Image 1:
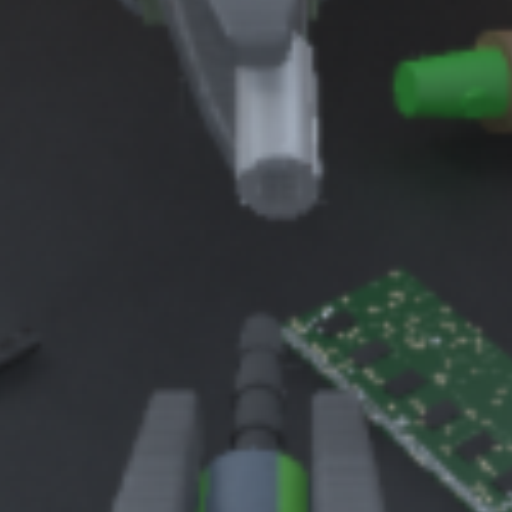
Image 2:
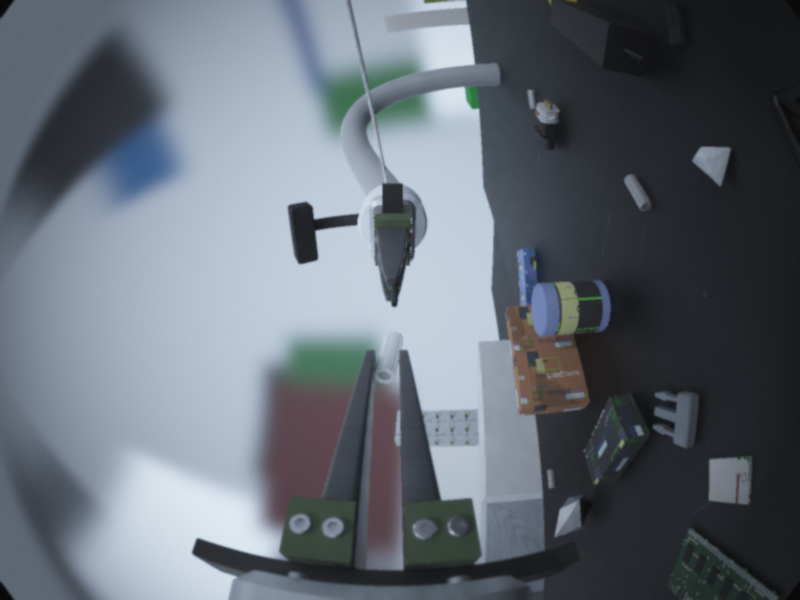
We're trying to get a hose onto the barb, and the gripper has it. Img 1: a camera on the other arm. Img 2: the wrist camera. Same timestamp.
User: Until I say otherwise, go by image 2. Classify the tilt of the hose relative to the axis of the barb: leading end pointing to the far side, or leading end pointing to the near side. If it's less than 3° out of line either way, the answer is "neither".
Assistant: neither
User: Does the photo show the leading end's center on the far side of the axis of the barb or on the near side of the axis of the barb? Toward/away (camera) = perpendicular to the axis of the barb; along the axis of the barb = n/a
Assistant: far side
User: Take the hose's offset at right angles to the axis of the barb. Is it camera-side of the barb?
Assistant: No.
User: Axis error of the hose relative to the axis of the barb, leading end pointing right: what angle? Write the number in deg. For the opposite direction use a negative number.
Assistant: 9.2
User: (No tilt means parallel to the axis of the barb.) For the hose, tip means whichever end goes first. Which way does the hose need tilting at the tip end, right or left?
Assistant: Left
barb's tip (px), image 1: [261, 330]
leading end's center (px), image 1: [278, 188]
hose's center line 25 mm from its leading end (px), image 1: [275, 72]
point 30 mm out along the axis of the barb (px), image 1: [268, 190]
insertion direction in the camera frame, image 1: [0.00, 0.47, -0.88]
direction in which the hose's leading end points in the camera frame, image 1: [0.03, 0.60, -0.80]
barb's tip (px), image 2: [394, 304]
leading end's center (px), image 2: [394, 338]
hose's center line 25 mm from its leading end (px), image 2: [385, 371]
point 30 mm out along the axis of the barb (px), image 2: [394, 336]
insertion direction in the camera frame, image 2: [-0.01, -0.54, 0.84]
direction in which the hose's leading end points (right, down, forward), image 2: [0.15, -0.50, 0.85]
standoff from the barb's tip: 30 mm
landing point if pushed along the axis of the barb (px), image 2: [394, 306]
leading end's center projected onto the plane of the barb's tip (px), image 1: [274, 330]
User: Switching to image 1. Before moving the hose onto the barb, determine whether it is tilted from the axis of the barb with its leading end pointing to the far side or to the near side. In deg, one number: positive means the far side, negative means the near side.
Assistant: 9.1
